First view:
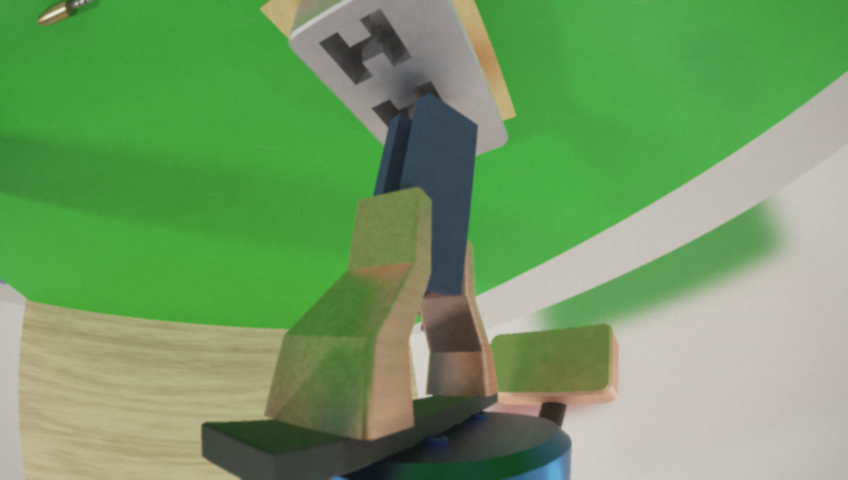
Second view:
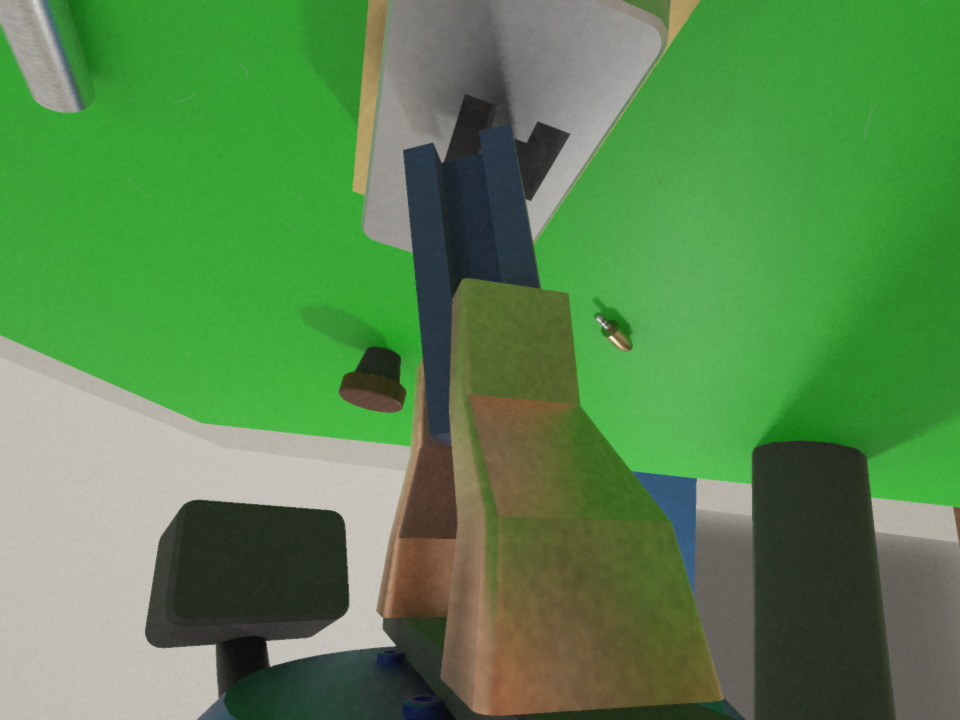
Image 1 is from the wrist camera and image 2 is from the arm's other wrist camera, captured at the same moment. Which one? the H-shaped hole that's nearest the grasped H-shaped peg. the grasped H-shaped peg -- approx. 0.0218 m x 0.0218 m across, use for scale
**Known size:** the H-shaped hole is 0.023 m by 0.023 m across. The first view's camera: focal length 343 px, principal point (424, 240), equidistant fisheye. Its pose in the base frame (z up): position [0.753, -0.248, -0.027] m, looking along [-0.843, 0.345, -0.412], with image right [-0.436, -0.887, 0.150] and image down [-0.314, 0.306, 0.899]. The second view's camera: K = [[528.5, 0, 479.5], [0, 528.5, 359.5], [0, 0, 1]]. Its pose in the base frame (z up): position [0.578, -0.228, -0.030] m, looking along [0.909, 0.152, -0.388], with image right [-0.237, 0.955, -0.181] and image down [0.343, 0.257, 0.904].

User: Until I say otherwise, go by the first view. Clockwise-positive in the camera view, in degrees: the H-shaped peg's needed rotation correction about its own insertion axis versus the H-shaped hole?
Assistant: 27.1°
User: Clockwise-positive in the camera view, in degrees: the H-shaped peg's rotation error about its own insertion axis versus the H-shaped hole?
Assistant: -27.1°
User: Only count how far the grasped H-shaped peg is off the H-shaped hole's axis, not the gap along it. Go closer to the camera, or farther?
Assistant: Farther.
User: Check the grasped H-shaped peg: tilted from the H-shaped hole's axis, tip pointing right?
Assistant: Yes
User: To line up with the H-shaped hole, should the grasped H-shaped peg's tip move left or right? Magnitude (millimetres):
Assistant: Left, 5.9 mm
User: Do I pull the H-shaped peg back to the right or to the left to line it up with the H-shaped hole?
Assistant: left
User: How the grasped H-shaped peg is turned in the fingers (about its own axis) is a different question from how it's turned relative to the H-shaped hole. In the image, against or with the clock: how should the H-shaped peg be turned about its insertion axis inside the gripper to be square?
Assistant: with the clock
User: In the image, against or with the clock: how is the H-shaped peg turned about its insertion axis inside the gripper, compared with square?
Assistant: against the clock
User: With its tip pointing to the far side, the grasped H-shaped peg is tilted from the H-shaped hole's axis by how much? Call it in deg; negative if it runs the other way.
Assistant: -4.9
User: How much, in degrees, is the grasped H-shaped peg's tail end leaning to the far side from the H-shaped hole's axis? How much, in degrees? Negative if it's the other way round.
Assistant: 4.9
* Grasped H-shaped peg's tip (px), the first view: (433, 122)
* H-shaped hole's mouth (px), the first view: (414, 114)
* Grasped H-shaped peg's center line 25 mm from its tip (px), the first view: (423, 185)
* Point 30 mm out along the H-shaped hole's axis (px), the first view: (427, 180)
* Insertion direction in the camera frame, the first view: [-0.15, -0.90, 0.41]
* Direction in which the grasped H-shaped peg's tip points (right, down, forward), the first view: [0.14, -0.95, 0.29]
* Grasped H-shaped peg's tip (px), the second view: (467, 171)
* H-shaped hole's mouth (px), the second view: (501, 153)
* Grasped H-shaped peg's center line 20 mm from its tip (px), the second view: (479, 253)
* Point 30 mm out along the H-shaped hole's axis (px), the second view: (476, 265)
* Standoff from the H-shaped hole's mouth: 7.7 mm
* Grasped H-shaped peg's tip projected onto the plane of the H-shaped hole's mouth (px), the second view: (474, 144)
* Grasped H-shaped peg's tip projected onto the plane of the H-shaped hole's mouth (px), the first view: (429, 107)
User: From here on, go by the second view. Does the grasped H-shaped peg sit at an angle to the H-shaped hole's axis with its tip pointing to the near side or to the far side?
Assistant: Near side
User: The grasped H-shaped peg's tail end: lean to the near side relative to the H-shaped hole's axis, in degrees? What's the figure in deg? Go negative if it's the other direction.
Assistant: -2.4
